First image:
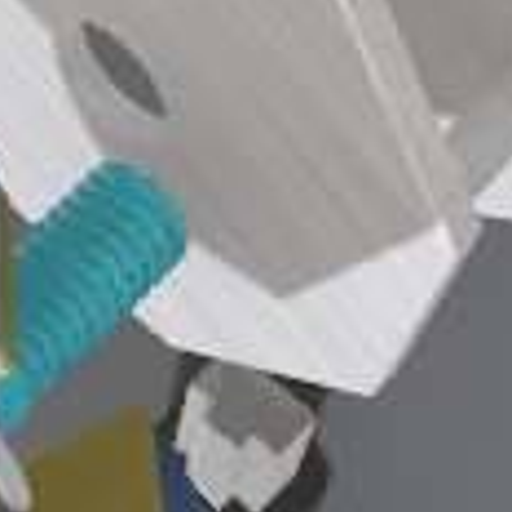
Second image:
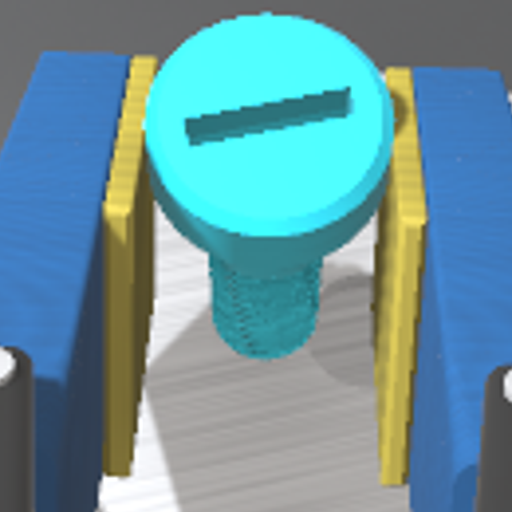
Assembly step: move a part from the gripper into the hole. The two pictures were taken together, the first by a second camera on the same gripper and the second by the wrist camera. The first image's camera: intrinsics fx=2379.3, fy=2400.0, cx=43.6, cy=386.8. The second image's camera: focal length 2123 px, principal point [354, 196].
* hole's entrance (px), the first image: [109, 83]
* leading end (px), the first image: [142, 210]
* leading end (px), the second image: [264, 312]
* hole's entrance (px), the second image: [366, 330]
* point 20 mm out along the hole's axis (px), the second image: [380, 238]
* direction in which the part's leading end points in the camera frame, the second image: [-0.05, 0.43, 0.90]
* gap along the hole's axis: 3.2 mm
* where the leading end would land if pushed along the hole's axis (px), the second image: [264, 325]
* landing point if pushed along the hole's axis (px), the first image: [170, 184]

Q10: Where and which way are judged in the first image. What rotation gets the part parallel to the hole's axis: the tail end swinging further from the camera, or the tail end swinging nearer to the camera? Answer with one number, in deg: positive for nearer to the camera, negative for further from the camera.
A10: -0.6

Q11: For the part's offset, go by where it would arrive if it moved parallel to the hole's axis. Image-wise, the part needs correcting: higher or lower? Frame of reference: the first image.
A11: Higher

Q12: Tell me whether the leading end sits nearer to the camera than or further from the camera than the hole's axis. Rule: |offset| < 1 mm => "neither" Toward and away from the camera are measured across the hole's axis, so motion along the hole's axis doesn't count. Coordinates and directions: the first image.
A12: further

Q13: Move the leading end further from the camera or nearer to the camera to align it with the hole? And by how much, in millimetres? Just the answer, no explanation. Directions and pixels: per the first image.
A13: nearer, 3.6 mm

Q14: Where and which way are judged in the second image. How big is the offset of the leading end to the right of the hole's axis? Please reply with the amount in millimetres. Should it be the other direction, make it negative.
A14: -9.5

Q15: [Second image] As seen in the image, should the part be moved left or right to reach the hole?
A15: Right

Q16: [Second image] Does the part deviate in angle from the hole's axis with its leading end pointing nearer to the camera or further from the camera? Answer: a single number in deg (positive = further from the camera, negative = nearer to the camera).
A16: 0.8
